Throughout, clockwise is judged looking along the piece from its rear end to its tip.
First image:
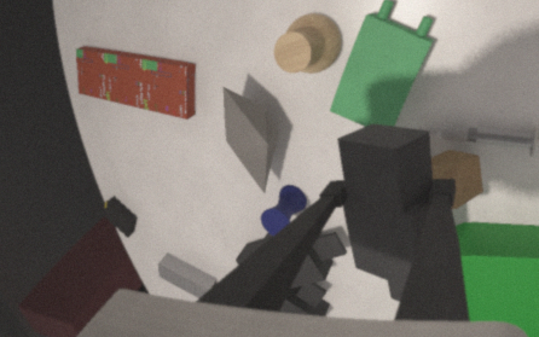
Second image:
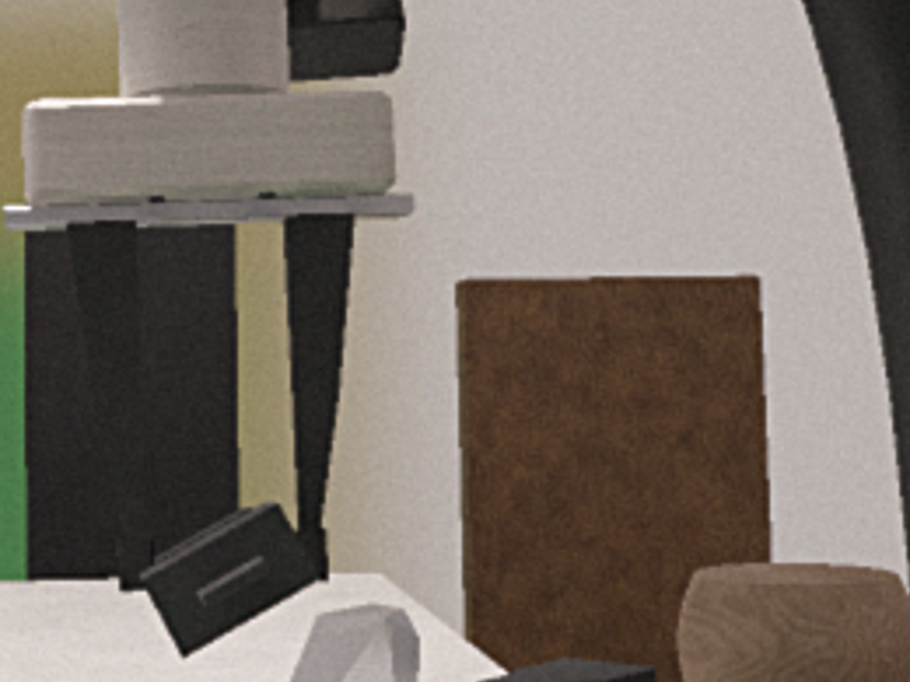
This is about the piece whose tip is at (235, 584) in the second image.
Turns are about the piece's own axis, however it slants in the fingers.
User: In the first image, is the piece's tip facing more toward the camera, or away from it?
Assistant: Away

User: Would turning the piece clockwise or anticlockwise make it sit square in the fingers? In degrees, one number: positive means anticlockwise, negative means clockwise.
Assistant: 27
